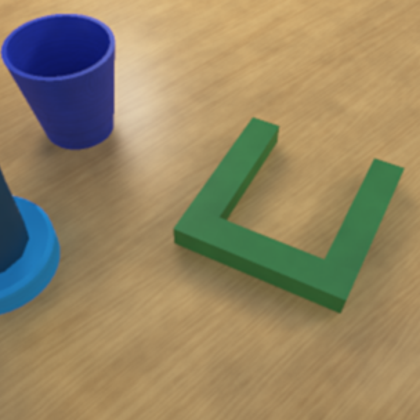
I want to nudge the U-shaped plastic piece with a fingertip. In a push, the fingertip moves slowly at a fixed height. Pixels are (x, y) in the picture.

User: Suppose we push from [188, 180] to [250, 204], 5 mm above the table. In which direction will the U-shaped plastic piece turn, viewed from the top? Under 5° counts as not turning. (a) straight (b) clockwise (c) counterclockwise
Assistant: a
